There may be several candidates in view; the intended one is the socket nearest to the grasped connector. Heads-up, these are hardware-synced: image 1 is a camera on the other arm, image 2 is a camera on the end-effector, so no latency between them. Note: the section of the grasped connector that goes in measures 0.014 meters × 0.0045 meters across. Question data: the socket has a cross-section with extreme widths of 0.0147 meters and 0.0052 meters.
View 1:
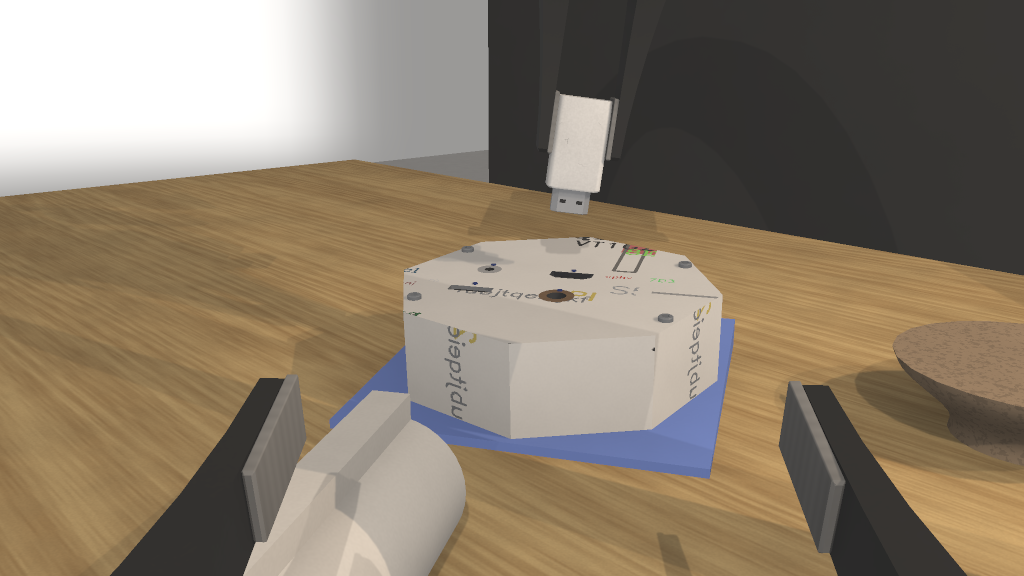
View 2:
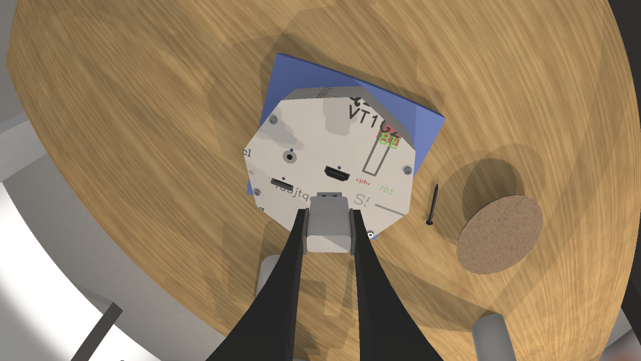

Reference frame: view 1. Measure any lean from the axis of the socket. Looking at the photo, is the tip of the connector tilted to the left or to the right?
To the left.

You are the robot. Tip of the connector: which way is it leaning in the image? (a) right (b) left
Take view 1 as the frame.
b

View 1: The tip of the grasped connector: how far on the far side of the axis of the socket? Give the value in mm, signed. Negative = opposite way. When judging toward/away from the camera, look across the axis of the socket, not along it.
+0.3

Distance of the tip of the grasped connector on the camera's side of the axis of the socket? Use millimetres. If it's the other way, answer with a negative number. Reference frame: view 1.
-0.3

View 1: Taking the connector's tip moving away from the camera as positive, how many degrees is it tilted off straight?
-5°

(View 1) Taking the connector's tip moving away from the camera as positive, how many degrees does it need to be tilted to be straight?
5°

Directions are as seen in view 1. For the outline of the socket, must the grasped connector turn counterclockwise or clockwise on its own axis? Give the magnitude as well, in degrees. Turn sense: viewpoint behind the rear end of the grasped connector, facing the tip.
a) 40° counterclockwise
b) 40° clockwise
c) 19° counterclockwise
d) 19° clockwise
d

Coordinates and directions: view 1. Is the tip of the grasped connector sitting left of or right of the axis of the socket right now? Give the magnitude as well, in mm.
left, 0.9 mm

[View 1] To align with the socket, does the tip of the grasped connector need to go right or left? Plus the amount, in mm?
right, 0.9 mm
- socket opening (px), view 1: x=570, y=275
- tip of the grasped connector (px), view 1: x=568, y=212
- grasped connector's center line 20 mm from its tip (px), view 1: x=576, y=159
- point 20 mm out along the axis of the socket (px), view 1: x=571, y=224
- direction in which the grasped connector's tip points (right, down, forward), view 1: [-0.13, 0.96, 0.24]
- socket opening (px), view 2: x=336, y=174
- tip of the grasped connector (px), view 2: x=329, y=195
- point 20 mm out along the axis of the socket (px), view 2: x=332, y=191
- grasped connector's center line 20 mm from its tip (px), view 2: x=329, y=215
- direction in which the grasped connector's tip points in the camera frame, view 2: [0.03, -0.45, 0.89]
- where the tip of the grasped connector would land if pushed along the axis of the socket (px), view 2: x=335, y=173
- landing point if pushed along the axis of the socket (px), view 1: x=568, y=275

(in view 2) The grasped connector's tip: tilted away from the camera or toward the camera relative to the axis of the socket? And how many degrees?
away, 6°
